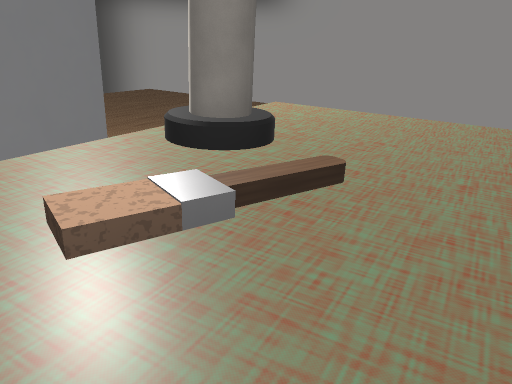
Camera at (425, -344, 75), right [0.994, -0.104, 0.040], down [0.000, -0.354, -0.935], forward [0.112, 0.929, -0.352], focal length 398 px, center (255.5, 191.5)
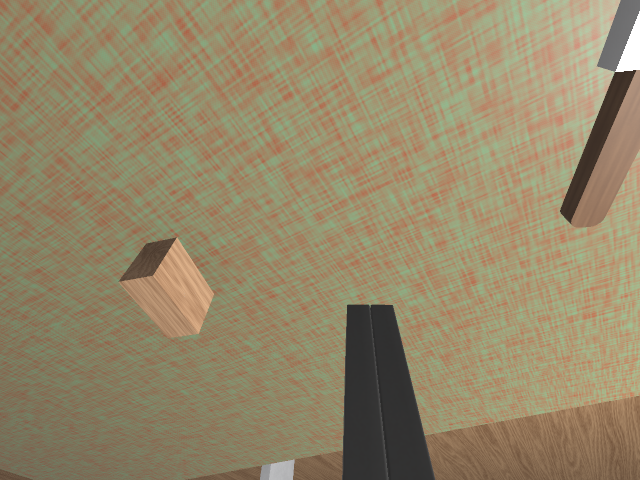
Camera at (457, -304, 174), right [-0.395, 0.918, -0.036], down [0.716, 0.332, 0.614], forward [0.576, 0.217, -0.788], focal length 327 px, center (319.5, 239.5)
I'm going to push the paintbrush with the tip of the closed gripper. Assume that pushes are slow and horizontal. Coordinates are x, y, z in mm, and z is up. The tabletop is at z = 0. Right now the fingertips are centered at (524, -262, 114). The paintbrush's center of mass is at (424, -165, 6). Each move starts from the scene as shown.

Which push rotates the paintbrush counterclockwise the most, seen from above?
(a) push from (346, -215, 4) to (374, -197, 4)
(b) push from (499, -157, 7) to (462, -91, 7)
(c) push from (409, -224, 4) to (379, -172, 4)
(b)

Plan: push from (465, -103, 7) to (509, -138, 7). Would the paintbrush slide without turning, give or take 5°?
No

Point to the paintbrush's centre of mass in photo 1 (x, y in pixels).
(208, 193)
